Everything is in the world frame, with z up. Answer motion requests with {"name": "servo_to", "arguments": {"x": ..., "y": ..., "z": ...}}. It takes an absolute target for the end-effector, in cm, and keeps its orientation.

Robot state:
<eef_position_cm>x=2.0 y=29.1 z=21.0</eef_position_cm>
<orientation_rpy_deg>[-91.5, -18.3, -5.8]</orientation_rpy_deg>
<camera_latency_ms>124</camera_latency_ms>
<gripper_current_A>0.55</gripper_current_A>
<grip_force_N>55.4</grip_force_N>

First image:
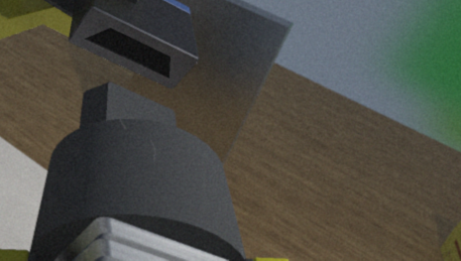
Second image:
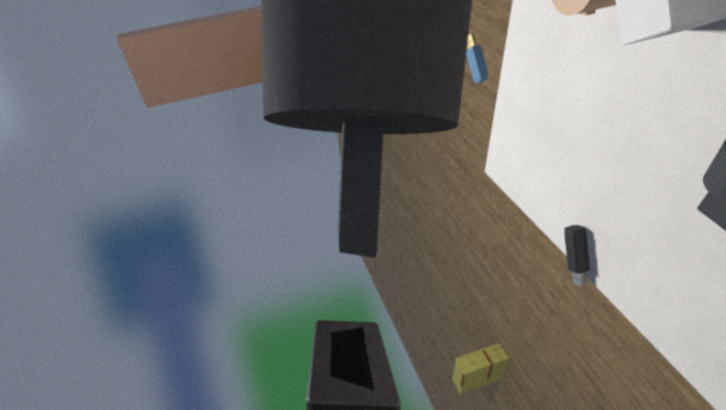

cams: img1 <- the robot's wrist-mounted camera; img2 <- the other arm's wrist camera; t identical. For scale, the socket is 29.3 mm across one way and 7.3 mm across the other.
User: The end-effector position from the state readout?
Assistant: x=2.0 y=29.1 z=21.0
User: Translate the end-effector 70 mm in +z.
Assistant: {"name": "servo_to", "arguments": {"x": 2.0, "y": 29.1, "z": 28.0}}
